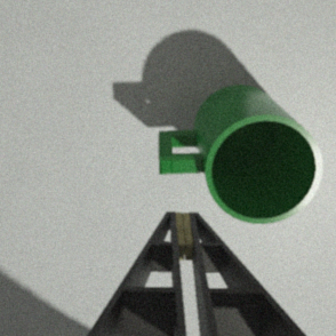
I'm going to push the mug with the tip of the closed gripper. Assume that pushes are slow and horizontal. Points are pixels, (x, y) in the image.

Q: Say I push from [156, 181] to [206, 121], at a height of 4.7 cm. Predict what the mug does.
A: It slides, and turns clockwise by about 40° (seen from above).
